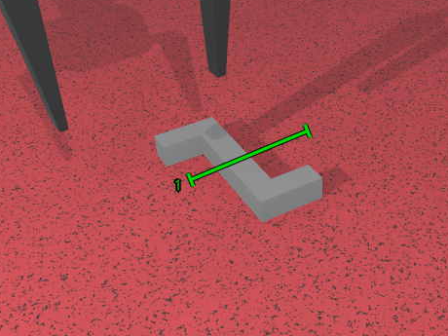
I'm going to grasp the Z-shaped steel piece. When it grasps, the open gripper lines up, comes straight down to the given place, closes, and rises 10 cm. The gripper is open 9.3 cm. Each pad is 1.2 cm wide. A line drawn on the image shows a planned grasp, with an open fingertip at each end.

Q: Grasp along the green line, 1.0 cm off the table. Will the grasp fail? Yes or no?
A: No
